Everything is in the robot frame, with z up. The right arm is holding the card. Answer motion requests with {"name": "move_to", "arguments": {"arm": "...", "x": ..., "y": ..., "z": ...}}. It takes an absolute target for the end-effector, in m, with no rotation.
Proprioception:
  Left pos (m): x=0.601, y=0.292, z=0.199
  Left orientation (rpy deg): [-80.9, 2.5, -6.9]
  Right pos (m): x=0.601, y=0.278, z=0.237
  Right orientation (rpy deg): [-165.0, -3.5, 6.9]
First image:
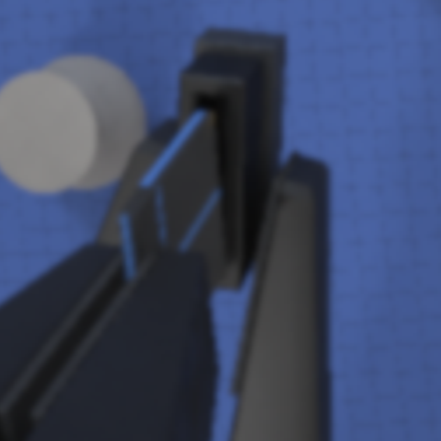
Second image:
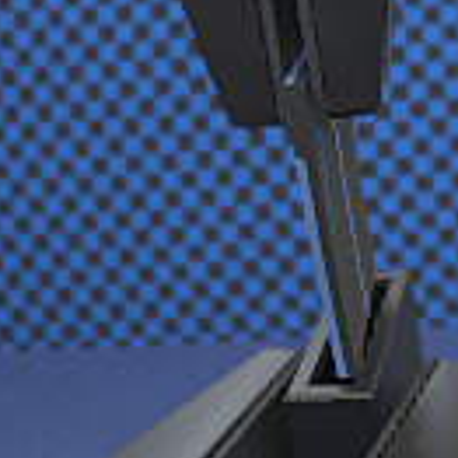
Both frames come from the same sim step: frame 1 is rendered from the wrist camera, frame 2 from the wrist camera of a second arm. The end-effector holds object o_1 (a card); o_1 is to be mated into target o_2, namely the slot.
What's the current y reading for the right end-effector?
0.278 m

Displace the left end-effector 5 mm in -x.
{"name": "move_to", "arguments": {"arm": "left", "x": 0.596, "y": 0.292, "z": 0.199}}
